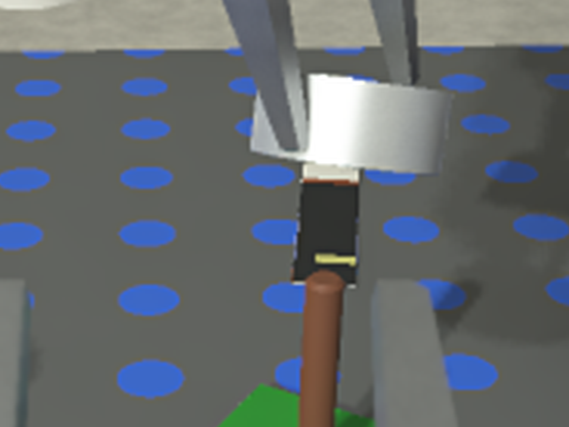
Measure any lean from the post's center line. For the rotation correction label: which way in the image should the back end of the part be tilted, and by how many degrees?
Left, 4°
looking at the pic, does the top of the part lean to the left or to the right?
right
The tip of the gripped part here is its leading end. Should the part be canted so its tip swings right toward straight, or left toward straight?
Right
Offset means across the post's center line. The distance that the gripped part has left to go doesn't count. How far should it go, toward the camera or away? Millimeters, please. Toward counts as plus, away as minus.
-2.4 mm
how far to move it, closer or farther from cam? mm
farther, 2.4 mm
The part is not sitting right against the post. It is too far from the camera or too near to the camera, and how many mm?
Too near to the camera, by 2.4 mm.
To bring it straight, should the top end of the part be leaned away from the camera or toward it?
Lean it 21 degrees toward the camera.
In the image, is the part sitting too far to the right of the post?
Yes
